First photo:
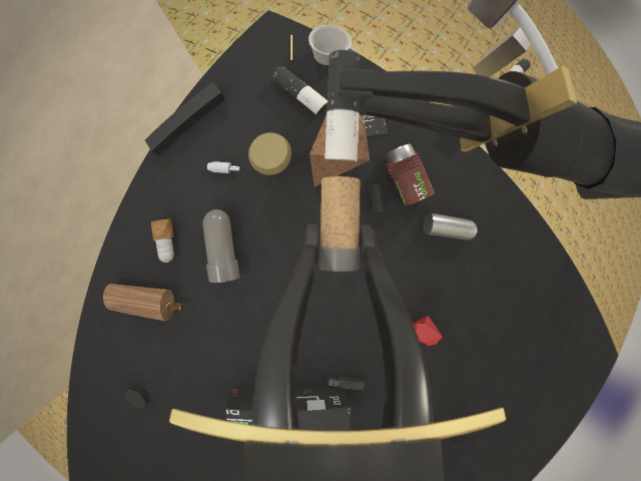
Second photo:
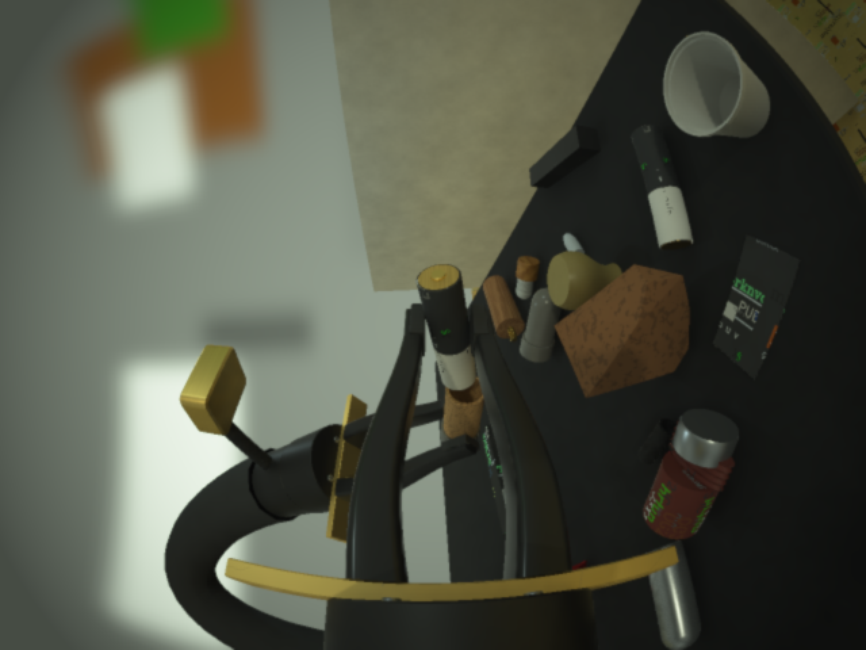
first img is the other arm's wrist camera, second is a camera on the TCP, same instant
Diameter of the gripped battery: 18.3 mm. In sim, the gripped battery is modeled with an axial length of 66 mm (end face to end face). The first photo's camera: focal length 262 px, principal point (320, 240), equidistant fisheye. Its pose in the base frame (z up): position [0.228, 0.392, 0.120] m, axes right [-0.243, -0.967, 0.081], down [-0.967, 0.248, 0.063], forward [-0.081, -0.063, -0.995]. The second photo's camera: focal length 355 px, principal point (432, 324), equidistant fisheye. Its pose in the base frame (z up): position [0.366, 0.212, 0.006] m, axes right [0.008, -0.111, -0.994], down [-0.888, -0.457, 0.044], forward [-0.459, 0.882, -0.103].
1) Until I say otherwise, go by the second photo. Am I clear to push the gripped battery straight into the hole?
Not yet. Tilt the gripped battery's tail end 10° to the right and 3° away from the viewer, pivoting on its leading end. Move the gripped battery 0.0047 m to the right. Then push it straight in.
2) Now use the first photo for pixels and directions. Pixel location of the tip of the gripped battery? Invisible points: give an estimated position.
(341, 160)
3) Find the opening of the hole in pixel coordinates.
(340, 179)
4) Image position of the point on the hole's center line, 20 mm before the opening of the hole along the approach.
(341, 146)
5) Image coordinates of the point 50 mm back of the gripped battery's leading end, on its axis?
(344, 77)
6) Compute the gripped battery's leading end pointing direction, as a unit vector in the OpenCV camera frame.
[-0.04, 0.96, 0.27]
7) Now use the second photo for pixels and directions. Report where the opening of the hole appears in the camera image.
(466, 389)
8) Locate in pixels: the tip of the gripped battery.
(458, 376)
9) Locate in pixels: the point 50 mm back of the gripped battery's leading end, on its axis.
(444, 304)
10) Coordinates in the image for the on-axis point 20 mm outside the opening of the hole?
(469, 365)
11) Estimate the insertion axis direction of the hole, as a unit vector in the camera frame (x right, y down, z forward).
[-0.01, 0.74, 0.68]
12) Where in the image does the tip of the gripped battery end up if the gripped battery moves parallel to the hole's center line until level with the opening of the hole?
(457, 388)
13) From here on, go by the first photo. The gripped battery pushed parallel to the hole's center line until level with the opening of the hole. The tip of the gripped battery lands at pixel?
(340, 178)
